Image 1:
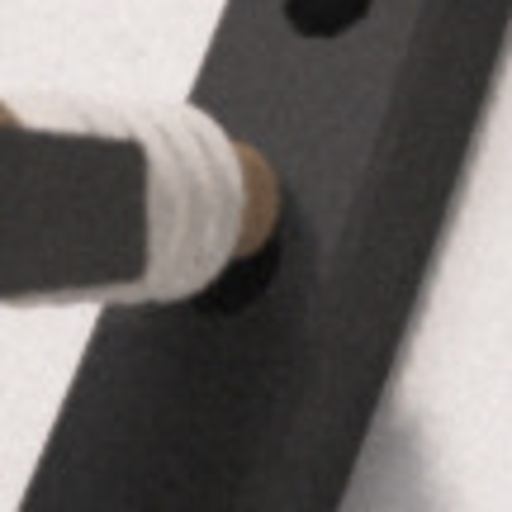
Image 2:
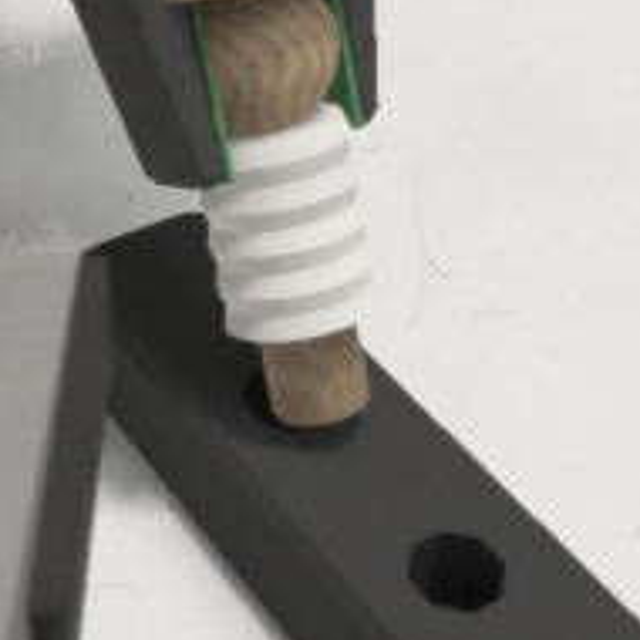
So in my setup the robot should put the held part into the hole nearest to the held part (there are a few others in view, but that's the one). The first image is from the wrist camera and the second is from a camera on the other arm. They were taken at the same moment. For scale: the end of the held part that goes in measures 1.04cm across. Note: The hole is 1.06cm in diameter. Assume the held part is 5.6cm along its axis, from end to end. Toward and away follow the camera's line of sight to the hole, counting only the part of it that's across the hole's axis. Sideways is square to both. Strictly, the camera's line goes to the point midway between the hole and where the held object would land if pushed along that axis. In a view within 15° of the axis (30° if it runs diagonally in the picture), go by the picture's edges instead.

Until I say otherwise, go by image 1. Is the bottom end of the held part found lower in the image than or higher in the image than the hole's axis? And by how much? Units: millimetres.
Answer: Higher, 4.0 mm
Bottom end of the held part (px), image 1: (231, 200)
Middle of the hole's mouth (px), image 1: (228, 260)
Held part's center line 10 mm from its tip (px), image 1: (165, 199)
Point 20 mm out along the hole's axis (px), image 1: (117, 154)
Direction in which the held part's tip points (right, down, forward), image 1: [0.67, 0.00, 0.74]
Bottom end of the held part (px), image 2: (322, 404)
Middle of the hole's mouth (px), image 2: (290, 394)
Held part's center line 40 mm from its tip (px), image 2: (250, 40)
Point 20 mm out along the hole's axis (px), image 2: (307, 253)
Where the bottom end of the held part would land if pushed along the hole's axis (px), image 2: (320, 420)
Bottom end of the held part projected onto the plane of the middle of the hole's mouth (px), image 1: (242, 211)

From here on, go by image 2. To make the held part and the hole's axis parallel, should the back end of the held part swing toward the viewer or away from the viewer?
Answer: Toward

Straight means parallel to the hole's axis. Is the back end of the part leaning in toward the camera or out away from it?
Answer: away
